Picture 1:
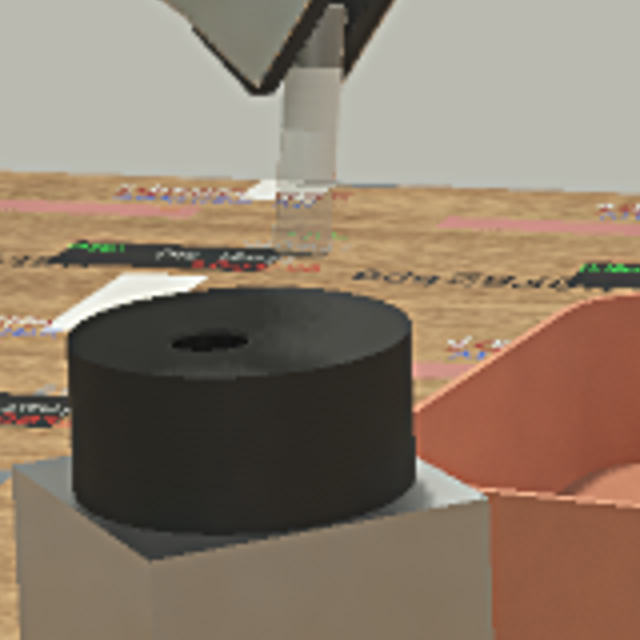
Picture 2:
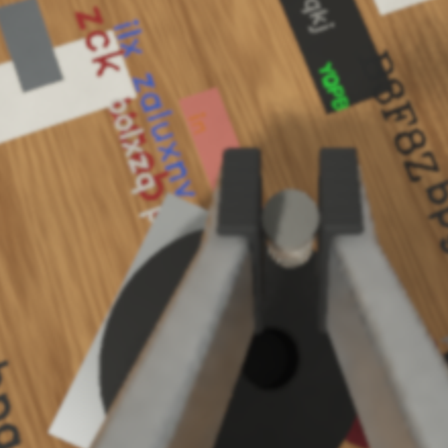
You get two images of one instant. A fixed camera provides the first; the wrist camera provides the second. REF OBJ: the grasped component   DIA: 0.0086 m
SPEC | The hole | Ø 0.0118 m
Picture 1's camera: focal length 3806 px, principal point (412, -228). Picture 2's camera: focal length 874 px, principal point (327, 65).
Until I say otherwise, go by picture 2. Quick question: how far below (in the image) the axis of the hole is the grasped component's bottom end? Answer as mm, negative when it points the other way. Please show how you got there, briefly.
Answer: Tip at (290, 244), hole at (271, 358)
Gap along the axis ≈ 16.5 mm
Pushed straight in, it lands at (277, 253)
Its miss has a component of 105.2 px toward the top of the picture
Scale that way ≈ 5.05 px/mm
Offset = 105.2 / 5.05 = 20.8 mm
Final answer: -20.8
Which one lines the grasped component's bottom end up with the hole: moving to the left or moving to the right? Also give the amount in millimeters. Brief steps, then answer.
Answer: Tip at (290, 244), hole at (271, 358)
Gap along the axis ≈ 16.5 mm
Pushed straight in, it lands at (277, 253)
Its miss has a component of 4.7 px to the right
Scale that way ≈ 4.81 px/mm
Offset = 4.7 / 4.81 = 1.0 mm
Final answer: 1.0 mm left
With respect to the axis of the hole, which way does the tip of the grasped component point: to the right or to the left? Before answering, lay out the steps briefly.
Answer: Tip at (290, 244)
30 mm back along its center line: (290, 224)
If it were straight, that would be at (320, 222)
The difference has a component of 30.1 px to the left
At about 6.15 px/mm, that's 30.1 / 6.15 = 4.9 mm
Its back end leans asin(4.9 / 30) = 9° that way, so its tip points to the right
Final answer: Right
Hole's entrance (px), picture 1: (209, 339)
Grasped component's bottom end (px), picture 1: (301, 254)
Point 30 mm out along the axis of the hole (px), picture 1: (201, 149)
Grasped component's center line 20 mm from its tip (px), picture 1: (310, 121)
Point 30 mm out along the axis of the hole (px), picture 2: (296, 359)
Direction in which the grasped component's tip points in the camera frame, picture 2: [-0.04, 0.30, 0.95]
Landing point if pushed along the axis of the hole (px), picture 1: (305, 361)
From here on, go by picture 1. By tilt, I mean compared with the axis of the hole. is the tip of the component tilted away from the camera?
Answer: no
